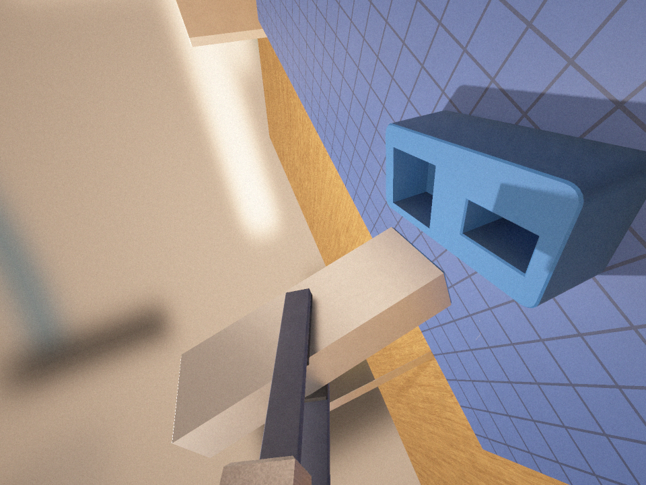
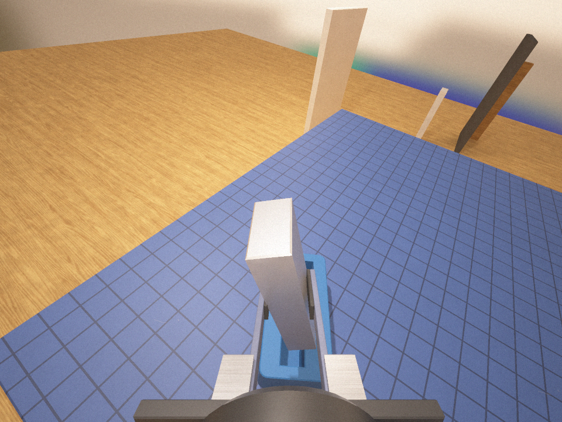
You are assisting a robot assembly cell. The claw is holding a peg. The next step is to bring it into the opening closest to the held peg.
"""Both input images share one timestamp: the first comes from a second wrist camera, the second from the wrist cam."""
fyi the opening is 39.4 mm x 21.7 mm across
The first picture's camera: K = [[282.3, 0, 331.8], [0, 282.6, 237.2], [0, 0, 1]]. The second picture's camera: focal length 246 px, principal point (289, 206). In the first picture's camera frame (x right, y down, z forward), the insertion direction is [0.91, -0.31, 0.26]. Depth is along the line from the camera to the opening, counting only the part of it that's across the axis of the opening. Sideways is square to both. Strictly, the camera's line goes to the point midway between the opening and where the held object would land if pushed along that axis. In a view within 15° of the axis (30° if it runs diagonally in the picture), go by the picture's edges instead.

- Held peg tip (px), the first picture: (420, 262)
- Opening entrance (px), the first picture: (493, 235)
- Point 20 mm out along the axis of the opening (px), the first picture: (461, 248)
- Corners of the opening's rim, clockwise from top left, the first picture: (467, 200), (537, 236), (523, 274), (461, 233)
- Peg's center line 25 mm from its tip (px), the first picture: (374, 290)
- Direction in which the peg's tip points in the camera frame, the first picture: [0.86, -0.52, 0.06]
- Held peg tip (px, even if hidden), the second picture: (301, 323)
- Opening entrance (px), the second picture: (293, 341)
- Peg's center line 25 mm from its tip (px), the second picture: (297, 310)
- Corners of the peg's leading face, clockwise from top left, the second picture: (289, 302), (311, 301), (315, 348), (289, 349)
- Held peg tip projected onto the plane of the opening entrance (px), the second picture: (294, 340)
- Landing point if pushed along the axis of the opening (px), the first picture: (492, 233)
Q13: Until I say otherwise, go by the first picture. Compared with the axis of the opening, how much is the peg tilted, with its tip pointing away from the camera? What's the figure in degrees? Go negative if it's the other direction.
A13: -14.1
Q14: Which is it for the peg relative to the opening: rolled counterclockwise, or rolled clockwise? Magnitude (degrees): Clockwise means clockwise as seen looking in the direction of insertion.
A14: 2.1° counterclockwise
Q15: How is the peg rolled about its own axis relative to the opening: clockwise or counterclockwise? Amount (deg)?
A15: 2.1° counterclockwise
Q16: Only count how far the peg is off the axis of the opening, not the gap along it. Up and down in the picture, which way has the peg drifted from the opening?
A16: Up
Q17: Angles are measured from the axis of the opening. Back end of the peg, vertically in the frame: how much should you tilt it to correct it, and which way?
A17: 9.5°, up
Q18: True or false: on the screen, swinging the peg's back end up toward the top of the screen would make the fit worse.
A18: False
